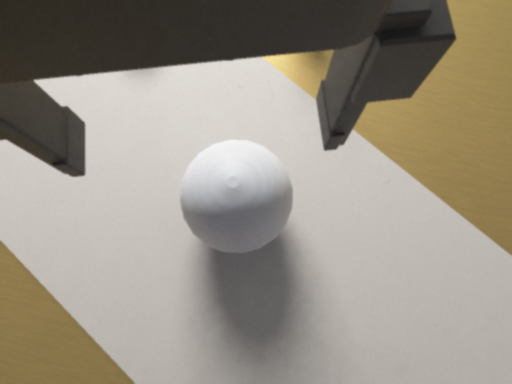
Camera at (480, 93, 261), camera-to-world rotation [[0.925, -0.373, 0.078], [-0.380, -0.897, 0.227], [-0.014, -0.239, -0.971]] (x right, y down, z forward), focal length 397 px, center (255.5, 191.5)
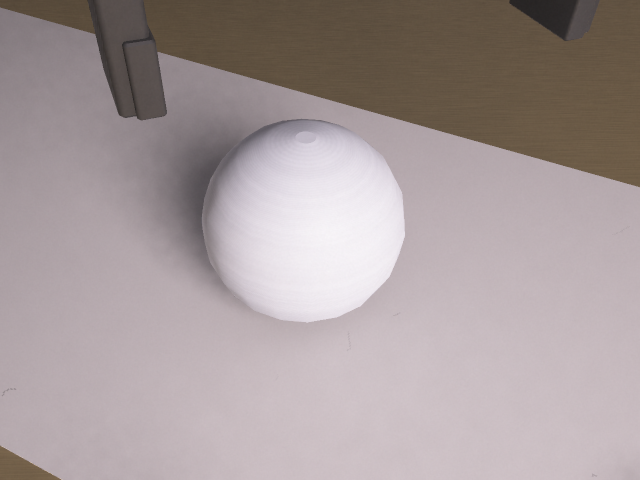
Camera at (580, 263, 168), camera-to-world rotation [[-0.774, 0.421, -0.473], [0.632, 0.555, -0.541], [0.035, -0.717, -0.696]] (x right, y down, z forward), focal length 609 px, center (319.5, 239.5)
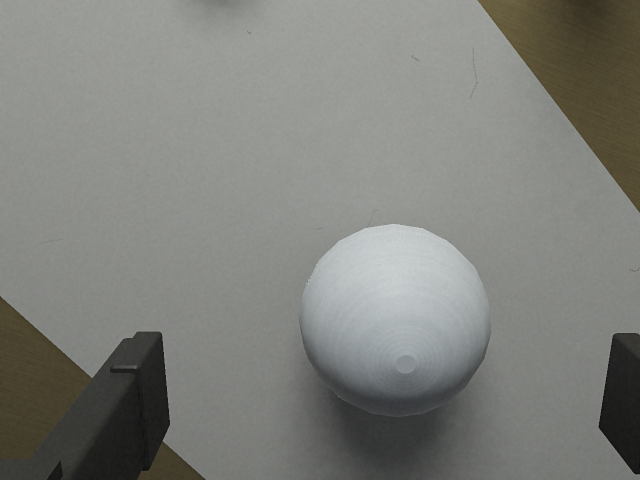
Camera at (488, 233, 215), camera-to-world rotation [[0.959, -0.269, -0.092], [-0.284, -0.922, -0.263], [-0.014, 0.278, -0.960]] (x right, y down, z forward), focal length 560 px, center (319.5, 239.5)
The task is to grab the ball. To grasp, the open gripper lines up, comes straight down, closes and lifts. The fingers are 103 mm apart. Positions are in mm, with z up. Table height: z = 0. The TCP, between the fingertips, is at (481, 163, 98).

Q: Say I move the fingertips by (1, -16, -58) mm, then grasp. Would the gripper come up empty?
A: No.
